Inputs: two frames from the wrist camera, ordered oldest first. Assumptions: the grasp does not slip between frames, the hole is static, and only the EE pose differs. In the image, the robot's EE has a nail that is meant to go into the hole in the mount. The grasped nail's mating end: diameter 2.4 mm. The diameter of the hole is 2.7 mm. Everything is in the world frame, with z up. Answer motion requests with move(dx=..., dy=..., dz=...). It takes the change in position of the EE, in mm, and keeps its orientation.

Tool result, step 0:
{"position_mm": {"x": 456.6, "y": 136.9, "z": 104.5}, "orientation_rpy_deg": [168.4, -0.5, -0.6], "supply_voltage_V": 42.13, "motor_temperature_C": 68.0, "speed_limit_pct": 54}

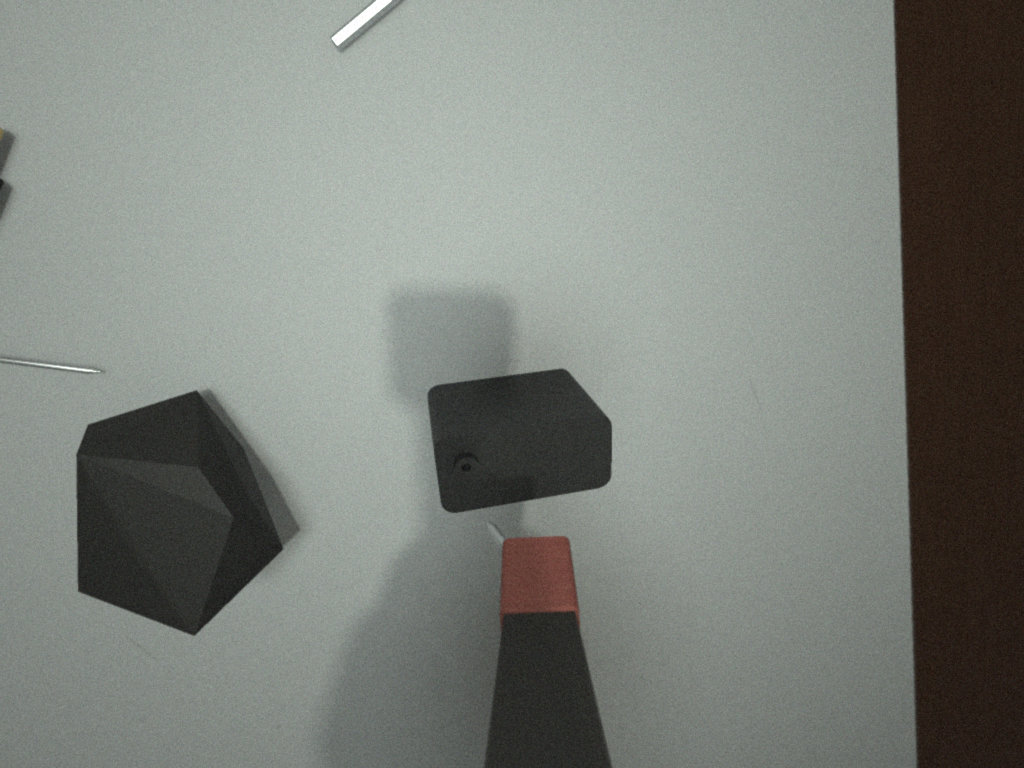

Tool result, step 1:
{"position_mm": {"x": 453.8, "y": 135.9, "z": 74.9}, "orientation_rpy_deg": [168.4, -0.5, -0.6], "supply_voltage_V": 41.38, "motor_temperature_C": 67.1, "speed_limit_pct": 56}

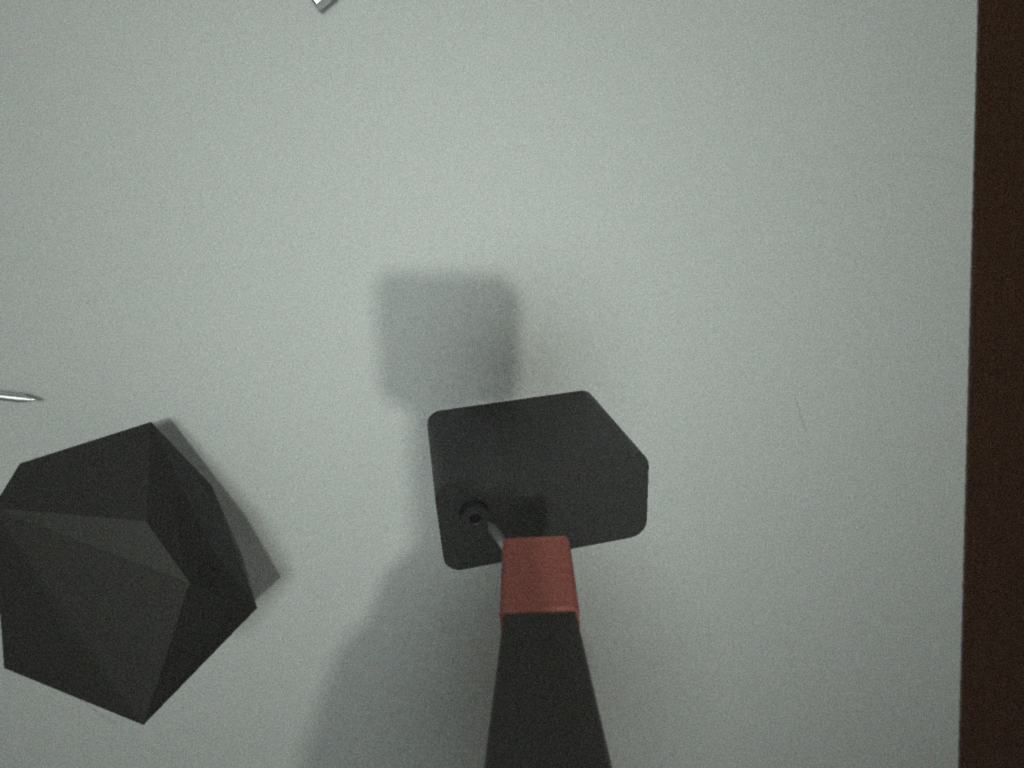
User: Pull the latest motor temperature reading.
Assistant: 67.1 C

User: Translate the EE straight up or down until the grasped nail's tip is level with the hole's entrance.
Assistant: move(dx=0.0, dy=0.0, dz=-1.7)

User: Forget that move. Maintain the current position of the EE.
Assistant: move(dx=0.0, dy=0.0, dz=0.0)

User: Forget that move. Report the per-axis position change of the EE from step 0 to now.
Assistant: {"x": -2.8, "y": -1.0, "z": -29.6}
